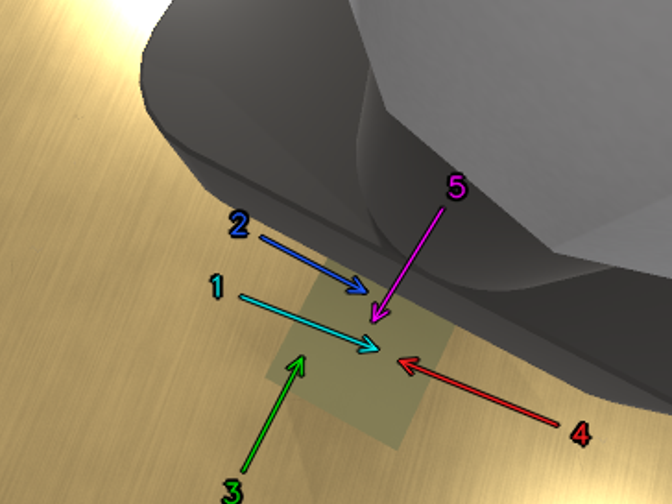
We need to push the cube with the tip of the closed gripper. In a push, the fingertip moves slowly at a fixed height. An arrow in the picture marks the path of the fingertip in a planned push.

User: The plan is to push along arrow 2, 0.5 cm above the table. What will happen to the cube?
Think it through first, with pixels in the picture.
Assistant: The push goes from (261, 237) to (364, 291).
In the picture, it goes mostly right.
The center of mass is at (359, 344).
The push's line passes above the center of mass.
Pushing right, above the center of mass, turns it clockwise.
Answer: It slides, and turns clockwise by about 35° (seen from above).
